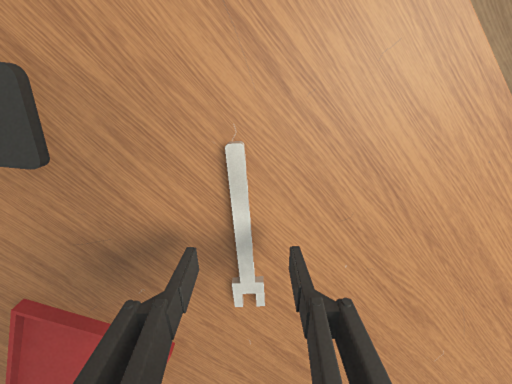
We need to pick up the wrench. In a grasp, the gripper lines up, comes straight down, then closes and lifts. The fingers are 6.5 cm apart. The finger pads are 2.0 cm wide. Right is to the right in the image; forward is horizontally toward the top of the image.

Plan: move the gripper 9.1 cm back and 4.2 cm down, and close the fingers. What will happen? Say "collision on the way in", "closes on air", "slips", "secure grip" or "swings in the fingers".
secure grip

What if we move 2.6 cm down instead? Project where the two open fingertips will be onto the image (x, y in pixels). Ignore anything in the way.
(205, 237) and (285, 236)

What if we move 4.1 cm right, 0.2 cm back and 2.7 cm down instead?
(255, 237) and (334, 237)
